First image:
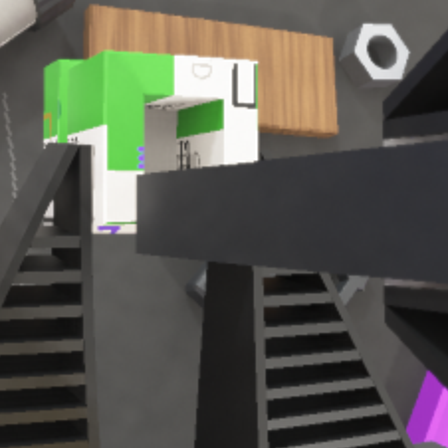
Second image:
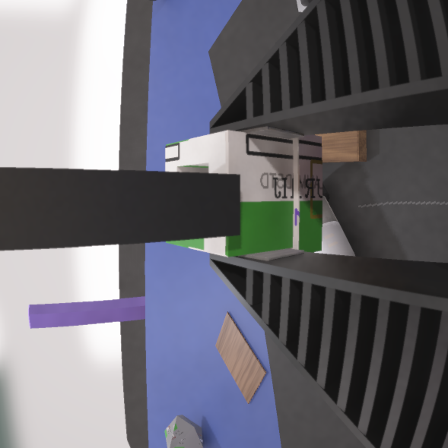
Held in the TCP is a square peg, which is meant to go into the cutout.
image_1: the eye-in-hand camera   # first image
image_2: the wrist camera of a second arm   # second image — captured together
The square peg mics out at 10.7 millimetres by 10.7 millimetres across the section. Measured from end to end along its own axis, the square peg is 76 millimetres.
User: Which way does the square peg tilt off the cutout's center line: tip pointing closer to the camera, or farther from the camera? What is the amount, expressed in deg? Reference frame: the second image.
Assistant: 0.0°
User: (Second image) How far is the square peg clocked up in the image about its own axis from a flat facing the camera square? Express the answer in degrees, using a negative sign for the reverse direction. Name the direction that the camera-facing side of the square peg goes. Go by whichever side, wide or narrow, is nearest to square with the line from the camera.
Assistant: -2.1
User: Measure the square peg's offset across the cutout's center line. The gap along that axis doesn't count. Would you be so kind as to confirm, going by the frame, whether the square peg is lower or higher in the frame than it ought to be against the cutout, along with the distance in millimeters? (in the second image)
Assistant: Lower, 2.1 mm
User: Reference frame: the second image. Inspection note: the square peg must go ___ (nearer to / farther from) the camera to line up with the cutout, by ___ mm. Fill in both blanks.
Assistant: Farther from, 10.4 mm
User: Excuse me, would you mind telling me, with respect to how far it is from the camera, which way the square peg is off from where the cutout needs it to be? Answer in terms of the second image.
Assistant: Too near the camera
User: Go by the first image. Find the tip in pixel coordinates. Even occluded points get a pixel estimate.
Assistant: x=171, y=214
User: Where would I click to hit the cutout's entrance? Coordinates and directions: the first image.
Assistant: x=184, y=139
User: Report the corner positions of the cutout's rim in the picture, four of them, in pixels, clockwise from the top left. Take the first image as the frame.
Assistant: x=143, y=93, x=223, y=97, x=223, y=183, x=143, y=182
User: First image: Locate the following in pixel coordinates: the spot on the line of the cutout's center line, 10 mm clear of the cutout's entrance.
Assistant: x=214, y=133
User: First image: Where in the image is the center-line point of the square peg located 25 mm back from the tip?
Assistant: x=253, y=213
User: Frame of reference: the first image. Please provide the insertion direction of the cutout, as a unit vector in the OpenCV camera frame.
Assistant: [-0.54, 0.02, 0.84]
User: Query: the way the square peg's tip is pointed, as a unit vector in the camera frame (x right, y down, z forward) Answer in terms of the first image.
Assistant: [-0.54, 0.02, 0.84]
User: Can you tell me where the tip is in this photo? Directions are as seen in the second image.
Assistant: x=221, y=204
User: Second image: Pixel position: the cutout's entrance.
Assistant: x=191, y=193
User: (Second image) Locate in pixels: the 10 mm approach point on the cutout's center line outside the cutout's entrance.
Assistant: x=148, y=193
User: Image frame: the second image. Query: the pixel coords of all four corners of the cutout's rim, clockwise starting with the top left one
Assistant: x=176, y=166, x=208, y=162, x=208, y=224, x=176, y=220
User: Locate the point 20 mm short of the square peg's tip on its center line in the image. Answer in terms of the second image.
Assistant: x=120, y=206
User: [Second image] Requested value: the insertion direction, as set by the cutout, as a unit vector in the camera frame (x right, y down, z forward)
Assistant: [0.84, 0.00, 0.54]
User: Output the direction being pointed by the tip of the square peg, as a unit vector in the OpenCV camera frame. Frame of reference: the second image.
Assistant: [0.84, 0.00, 0.54]
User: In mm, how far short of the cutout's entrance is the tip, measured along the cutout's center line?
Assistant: 0.1 mm
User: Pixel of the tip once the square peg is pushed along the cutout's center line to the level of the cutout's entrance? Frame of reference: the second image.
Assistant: x=222, y=204
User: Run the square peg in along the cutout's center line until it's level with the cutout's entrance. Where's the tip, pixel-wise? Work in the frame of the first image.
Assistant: x=171, y=214
